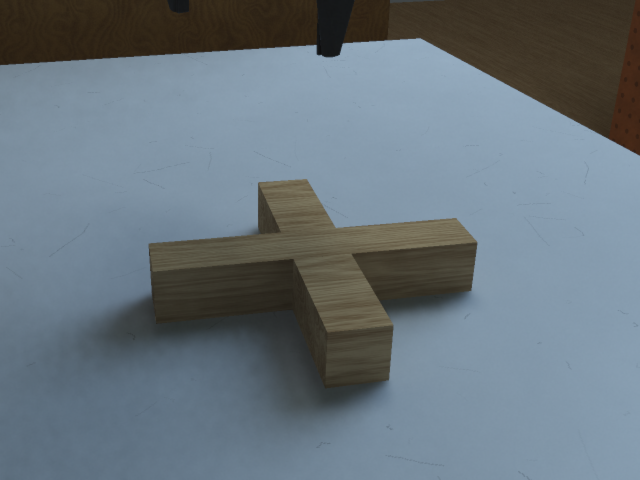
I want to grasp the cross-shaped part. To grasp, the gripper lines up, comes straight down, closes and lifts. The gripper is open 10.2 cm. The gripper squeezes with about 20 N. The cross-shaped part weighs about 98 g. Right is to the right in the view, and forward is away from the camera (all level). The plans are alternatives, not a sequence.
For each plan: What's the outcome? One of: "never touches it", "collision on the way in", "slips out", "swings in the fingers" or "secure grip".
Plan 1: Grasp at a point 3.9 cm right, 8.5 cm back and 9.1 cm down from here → secure grip
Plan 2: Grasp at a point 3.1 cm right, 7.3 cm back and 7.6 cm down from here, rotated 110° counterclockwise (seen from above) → secure grip
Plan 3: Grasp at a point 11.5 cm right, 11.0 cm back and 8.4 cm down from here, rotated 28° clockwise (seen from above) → collision on the way in
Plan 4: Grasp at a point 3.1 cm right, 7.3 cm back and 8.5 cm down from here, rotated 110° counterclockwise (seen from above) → secure grip
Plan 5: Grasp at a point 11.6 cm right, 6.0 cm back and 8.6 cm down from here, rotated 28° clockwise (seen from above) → never touches it
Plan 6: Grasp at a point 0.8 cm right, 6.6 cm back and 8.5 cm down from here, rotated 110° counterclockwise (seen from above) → collision on the way in
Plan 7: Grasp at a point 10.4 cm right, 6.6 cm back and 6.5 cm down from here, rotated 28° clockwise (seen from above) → never touches it
